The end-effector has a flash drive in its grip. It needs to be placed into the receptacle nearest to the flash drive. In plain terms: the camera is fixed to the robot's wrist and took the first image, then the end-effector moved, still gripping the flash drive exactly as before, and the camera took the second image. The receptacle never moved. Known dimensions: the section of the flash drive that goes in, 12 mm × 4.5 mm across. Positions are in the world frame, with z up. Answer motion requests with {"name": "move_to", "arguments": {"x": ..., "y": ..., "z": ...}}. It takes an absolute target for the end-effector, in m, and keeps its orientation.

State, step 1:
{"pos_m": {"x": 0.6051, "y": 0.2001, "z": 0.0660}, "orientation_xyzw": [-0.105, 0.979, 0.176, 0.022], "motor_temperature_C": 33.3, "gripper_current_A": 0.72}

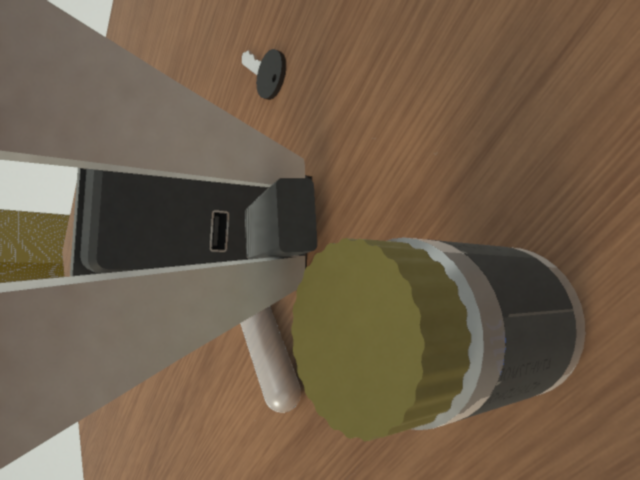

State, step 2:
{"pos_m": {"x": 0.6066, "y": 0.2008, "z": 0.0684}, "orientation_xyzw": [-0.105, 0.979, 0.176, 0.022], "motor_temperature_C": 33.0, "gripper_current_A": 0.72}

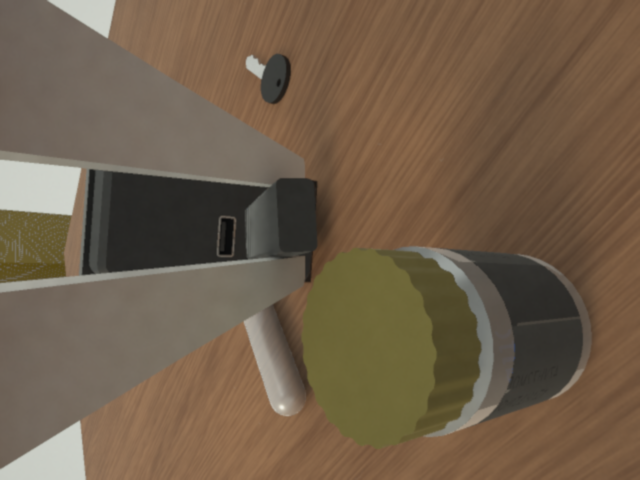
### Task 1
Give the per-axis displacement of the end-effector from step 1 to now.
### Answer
{"x": 0.0015, "y": 0.0007, "z": 0.0024}
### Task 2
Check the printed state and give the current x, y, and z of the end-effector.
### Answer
{"x": 0.6066, "y": 0.2008, "z": 0.0684}
